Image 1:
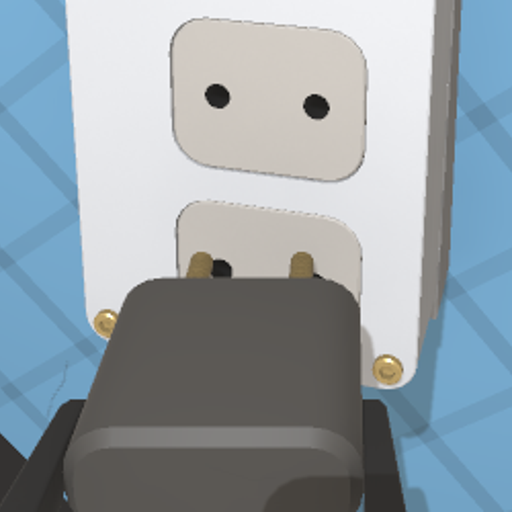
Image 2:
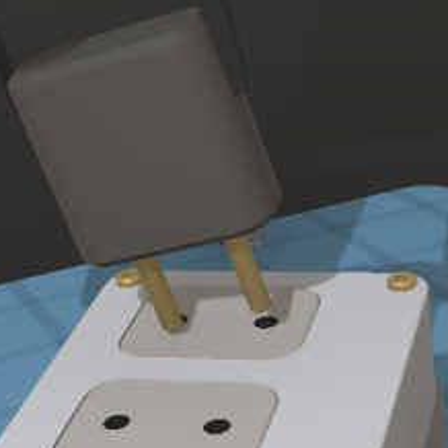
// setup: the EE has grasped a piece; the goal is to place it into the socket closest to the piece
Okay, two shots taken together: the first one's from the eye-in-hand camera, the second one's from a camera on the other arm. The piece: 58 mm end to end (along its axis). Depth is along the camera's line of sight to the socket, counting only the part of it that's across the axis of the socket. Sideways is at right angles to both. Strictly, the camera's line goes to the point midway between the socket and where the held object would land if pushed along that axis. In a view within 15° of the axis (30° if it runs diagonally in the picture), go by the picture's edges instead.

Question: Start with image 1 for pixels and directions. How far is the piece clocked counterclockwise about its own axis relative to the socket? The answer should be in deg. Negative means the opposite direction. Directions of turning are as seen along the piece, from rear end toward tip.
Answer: 1.3

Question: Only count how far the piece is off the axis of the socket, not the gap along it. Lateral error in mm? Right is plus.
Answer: -4 mm

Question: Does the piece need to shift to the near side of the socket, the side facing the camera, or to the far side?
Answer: far

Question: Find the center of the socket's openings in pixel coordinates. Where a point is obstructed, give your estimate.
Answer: x=266, y=277

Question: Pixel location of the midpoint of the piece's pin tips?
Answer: x=252, y=260

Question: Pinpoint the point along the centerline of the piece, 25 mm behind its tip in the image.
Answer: x=238, y=340

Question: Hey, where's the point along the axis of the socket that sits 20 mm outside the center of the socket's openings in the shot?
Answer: x=232, y=337

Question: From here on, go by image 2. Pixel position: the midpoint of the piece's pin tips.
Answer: x=217, y=317

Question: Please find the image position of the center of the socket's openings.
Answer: x=220, y=321

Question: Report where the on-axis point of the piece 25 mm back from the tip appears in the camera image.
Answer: x=172, y=205

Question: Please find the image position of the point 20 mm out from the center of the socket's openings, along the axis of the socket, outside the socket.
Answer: x=207, y=232

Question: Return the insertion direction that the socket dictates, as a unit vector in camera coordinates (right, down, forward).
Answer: [0.13, 0.88, 0.46]

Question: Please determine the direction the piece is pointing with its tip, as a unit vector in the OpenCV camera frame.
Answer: [0.34, 0.86, 0.39]

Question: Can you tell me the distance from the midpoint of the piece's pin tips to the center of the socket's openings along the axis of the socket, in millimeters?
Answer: 4

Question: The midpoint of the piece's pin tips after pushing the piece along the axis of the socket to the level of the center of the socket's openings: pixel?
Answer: x=220, y=336

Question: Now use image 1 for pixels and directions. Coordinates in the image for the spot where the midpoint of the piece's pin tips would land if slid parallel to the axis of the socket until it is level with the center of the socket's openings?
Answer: x=259, y=249
